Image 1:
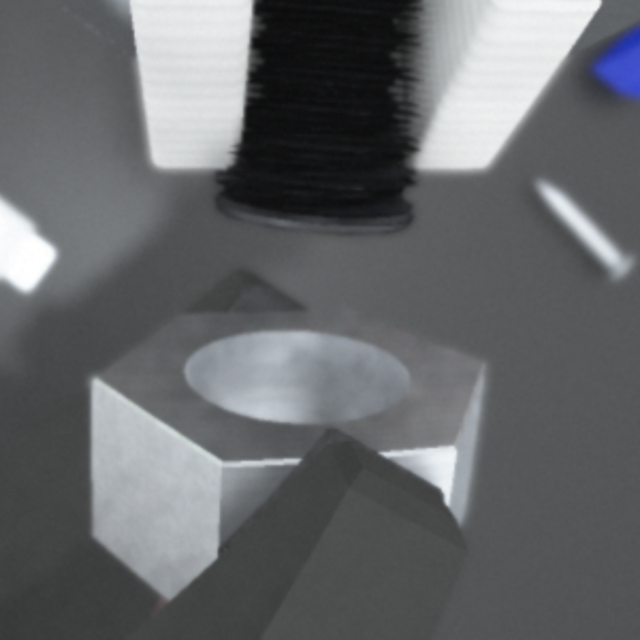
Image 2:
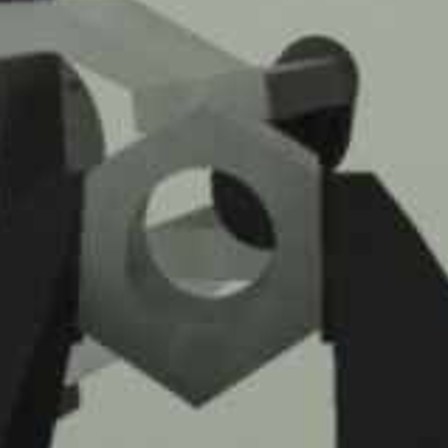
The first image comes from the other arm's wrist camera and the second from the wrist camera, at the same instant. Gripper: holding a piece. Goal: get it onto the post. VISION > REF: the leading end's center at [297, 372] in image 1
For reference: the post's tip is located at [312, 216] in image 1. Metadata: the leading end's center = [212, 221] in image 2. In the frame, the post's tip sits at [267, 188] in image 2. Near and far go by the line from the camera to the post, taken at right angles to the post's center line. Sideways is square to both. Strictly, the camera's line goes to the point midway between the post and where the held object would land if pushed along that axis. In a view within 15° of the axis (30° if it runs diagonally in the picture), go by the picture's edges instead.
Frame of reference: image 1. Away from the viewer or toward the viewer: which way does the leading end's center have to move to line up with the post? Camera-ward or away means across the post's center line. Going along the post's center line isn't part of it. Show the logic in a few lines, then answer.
Image 1: leading end at [297, 372], post at [312, 216]
Image 2: leading end at [212, 221], post at [267, 188]
Let g be the gap along the axis, d the offset away from image 1's camera, and s the offset to the right in image 1
s ≈ 0.2 mm
In image 1 it looks 14.3 mm out along the axis: 0.99 g - 0.17 d = 14.3
In image 2 it looks -5.4 mm across the axis (right is positive): 0.76 d - 0.65 s = -5.4
Solving: g = 13.3 mm, d = -6.9 mm
Final answer: Away

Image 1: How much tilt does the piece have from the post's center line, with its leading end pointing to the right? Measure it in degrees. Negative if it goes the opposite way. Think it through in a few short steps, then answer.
Leading end at [297, 372]
10 mm back along its center line: [291, 467]
If it were straight, that would be at [286, 471]
The difference has a component of 4.2 px to the right
At about 10.73 px/mm, that's 4.2 / 10.73 = 0.4 mm
Its rear end leans asin(0.4 / 10) = 2° that way, so its leading end points to the left
Final answer: -2

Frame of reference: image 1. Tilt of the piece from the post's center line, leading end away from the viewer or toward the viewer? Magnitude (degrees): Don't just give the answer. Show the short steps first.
Leading end at [297, 372]
10 mm back along its center line: [291, 467]
If it were straight, that would be at [286, 471]
The difference has a component of 4.0 px away from the viewer
At about 4.32 px/mm, that's 4.0 / 4.32 = 0.9 mm
Its rear end leans asin(0.9 / 10) = 5° that way, so its leading end points toward the viewer
Final answer: Toward, 5 degrees

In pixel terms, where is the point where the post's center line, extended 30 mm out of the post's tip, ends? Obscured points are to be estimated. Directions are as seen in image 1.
[281, 502]

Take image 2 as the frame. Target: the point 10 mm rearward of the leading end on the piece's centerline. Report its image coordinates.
[206, 237]

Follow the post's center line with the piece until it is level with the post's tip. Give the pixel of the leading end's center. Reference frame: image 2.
[226, 198]

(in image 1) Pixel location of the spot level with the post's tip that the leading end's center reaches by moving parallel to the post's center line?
[312, 230]
